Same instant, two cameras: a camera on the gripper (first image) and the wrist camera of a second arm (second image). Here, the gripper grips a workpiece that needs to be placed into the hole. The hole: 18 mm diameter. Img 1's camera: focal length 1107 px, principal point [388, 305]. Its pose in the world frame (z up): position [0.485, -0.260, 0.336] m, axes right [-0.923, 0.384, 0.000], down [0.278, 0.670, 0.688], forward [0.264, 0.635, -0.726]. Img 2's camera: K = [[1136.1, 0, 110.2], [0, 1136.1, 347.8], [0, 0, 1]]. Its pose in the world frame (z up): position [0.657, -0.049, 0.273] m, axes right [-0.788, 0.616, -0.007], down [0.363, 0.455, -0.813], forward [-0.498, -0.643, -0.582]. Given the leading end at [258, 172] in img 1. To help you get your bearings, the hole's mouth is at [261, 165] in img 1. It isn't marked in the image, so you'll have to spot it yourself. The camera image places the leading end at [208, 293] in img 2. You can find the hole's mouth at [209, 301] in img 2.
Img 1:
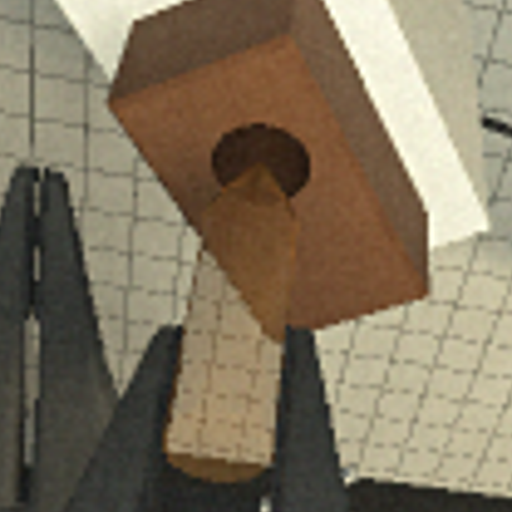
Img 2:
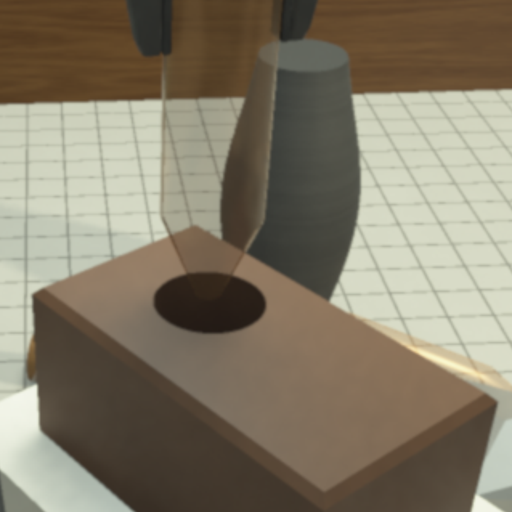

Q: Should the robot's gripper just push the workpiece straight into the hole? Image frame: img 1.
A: Yes. It's lined up and straight, so guide it straight in.
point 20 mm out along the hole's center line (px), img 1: [251, 236]
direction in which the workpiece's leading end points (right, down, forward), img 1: [0.00, -0.69, 0.73]
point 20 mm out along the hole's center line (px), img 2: [215, 188]
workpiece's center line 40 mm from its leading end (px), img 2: [220, 47]
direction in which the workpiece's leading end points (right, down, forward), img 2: [0.01, 0.81, 0.58]
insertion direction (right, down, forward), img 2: [0.01, 0.81, 0.58]
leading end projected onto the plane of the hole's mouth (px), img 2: [207, 302]
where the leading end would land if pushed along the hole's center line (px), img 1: [259, 166]
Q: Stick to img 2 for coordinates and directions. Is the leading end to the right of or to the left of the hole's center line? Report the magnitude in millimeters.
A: 0 mm
